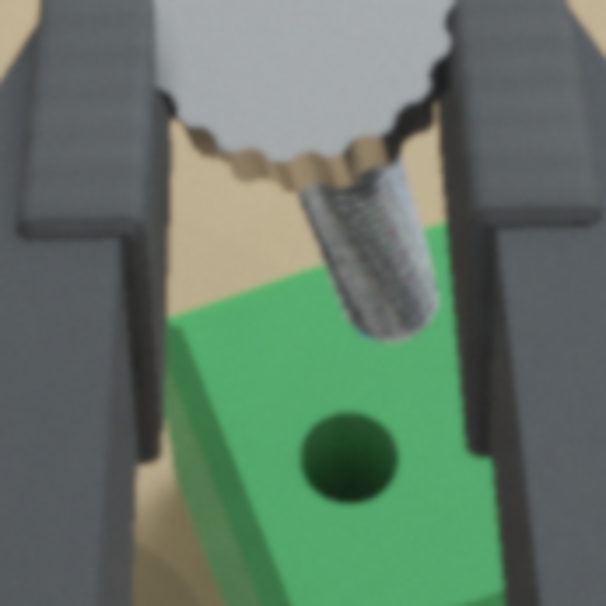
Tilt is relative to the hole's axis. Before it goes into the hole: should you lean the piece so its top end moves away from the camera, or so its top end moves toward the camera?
away
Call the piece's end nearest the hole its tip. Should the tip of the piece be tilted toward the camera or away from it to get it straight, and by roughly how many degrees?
Toward the camera, 7°
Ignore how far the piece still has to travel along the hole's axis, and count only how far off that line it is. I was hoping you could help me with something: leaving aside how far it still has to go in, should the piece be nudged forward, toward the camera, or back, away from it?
back
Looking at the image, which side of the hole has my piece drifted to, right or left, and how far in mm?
Right, 2.4 mm
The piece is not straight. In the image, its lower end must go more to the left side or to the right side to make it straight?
left
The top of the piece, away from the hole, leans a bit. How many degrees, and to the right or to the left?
7° to the left
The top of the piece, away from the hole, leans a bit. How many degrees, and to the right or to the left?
7° to the left
